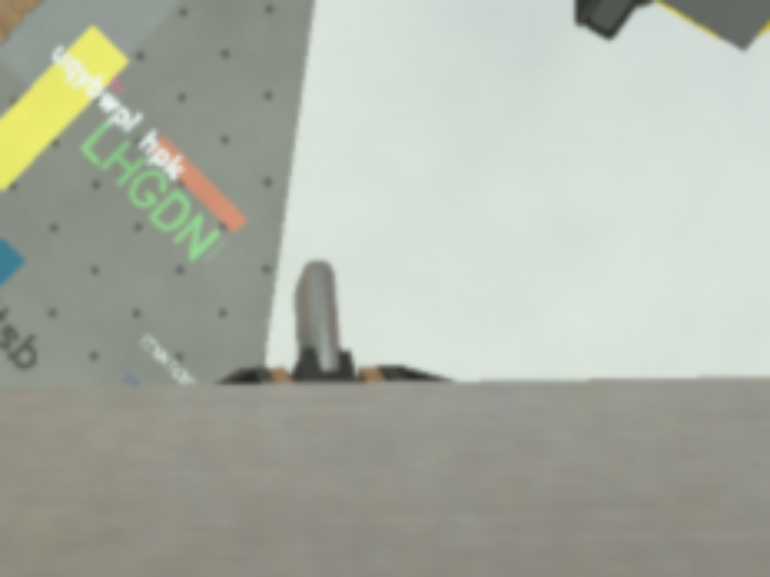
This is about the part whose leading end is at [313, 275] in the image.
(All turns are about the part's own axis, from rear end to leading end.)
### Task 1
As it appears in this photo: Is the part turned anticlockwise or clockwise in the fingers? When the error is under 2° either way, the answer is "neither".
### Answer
Clockwise
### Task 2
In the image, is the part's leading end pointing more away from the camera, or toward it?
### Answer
Away
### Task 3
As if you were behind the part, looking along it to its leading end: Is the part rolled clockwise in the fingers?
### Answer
Yes
